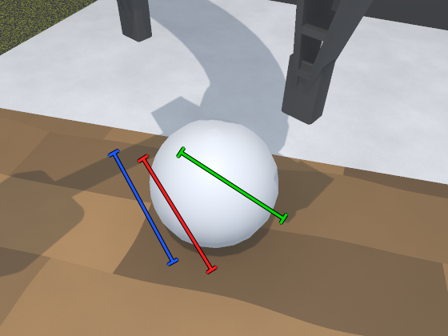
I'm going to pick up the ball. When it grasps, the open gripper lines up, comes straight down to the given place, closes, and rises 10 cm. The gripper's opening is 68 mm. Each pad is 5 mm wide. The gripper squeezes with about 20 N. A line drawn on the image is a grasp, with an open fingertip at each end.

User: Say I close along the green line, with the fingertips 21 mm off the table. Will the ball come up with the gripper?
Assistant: Yes.
